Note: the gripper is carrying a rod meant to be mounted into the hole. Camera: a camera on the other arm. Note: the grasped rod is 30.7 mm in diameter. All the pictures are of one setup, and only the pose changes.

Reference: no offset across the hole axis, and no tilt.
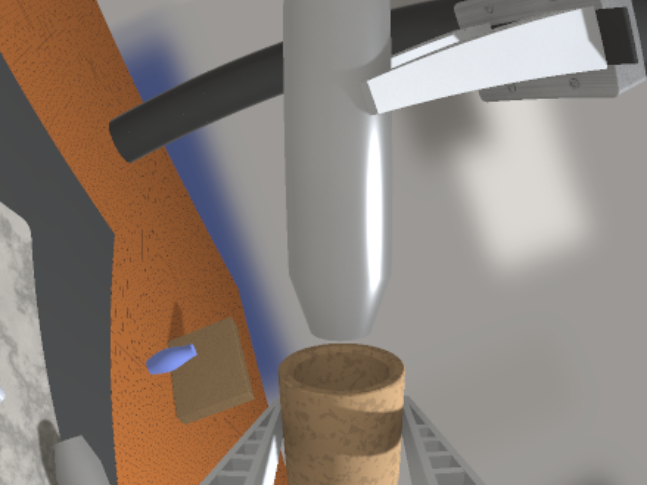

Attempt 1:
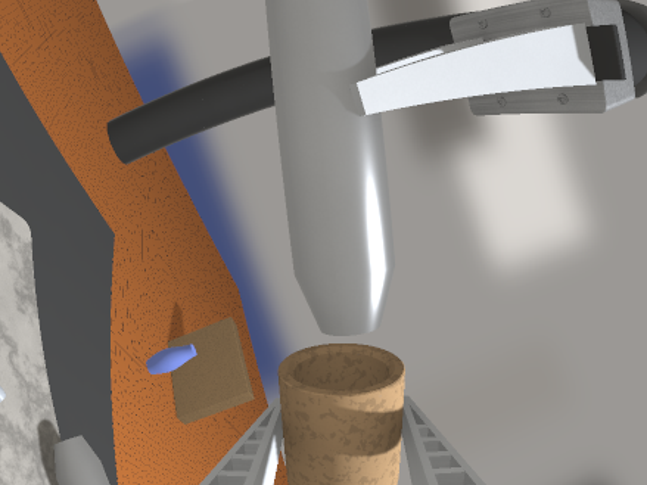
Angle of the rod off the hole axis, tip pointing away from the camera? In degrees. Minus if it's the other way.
-3
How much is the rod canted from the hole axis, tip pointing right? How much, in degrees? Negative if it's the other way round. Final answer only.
5
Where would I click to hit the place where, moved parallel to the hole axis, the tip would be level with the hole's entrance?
(350, 364)

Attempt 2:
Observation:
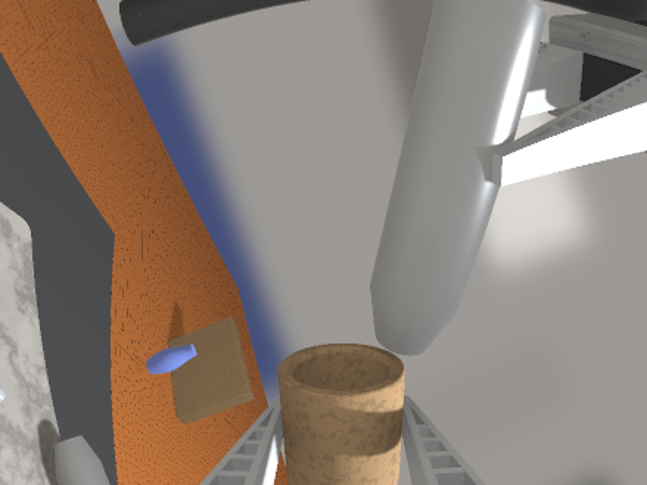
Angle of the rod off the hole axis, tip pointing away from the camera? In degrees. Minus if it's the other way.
13
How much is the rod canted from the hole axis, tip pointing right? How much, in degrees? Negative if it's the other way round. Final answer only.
-12
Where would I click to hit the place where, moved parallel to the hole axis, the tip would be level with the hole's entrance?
(401, 347)
